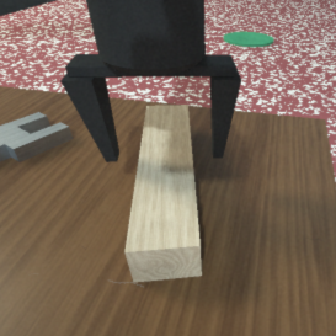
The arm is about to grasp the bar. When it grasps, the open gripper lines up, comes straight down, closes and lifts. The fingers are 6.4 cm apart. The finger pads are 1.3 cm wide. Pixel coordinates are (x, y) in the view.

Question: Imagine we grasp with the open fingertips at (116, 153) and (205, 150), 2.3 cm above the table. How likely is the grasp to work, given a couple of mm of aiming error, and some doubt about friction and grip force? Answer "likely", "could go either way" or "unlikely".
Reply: could go either way
